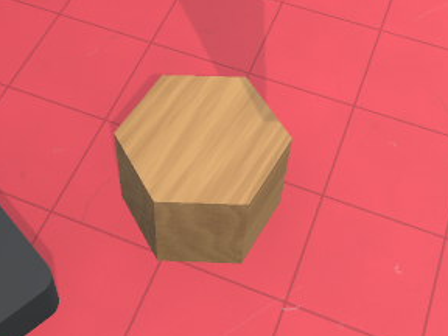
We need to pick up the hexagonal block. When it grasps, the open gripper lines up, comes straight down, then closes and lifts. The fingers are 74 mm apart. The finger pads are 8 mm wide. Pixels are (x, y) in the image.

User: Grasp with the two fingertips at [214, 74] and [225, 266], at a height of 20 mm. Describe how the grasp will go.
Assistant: It's held firmly, and lifts cleanly.
